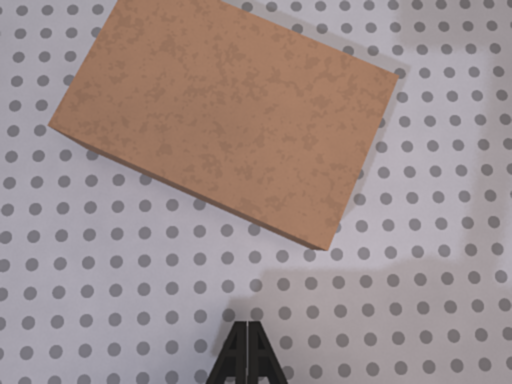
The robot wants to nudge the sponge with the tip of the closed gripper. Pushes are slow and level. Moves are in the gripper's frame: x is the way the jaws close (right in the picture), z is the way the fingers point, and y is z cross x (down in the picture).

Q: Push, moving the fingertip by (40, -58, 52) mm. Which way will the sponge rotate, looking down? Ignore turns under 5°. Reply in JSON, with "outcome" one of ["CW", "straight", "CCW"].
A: {"outcome": "CCW"}

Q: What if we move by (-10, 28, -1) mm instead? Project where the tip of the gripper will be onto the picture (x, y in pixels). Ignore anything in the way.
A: (222, 374)

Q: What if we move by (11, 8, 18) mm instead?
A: (273, 304)
